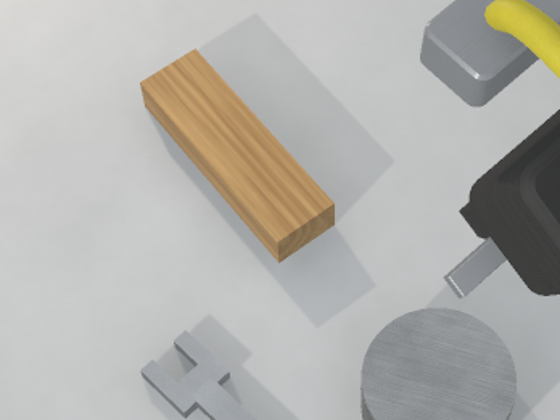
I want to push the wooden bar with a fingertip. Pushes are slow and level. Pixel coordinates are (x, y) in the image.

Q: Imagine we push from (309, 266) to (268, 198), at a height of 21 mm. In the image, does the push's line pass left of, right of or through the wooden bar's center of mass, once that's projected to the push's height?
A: Through it

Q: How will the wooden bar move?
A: It slides along with almost no turn.
